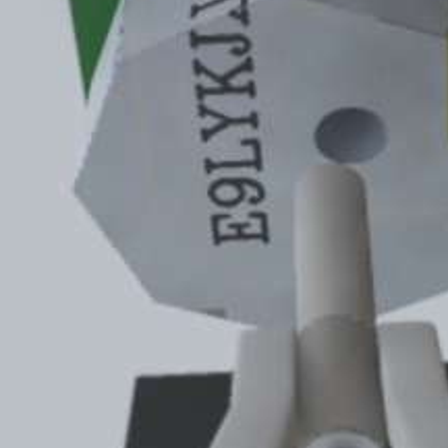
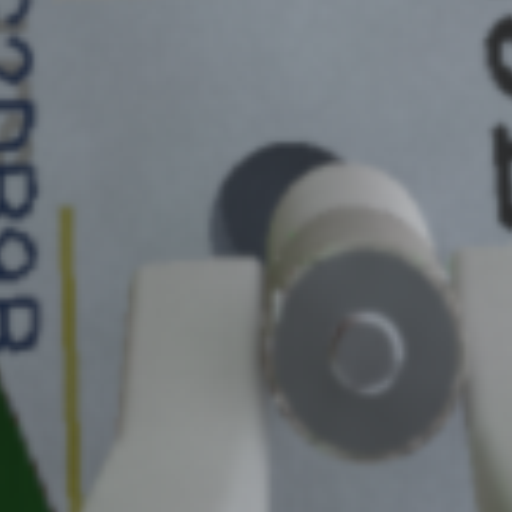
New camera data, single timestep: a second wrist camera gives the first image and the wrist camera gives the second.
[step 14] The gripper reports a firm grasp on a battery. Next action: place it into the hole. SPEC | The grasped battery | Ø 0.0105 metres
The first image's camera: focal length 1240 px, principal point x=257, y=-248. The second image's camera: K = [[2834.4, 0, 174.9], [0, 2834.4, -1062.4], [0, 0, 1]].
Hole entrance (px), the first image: x=350, y=136
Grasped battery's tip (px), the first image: x=330, y=187
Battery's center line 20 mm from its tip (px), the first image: x=335, y=295
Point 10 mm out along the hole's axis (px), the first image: x=355, y=182
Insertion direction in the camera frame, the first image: [0.00, -0.42, 0.91]
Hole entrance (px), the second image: x=292, y=231
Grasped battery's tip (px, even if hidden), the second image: x=347, y=249
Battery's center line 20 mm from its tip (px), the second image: x=354, y=289
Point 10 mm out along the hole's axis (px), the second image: x=290, y=246
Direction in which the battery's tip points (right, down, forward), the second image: [0.04, 0.32, 0.95]
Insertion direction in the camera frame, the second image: [0.05, 0.33, 0.94]
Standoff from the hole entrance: 1.10 cm
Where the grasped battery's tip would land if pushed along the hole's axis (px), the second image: x=347, y=232
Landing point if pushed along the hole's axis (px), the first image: x=326, y=136
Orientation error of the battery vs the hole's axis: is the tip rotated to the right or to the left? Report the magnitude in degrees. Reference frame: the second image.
0.9° left
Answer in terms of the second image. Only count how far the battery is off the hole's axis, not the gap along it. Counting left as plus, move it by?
3.8 mm
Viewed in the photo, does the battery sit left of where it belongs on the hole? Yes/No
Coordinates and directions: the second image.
No
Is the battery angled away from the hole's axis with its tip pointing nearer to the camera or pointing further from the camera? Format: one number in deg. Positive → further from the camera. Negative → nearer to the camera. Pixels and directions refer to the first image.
+0.7
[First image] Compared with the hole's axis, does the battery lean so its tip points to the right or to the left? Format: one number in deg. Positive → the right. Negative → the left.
+0.9
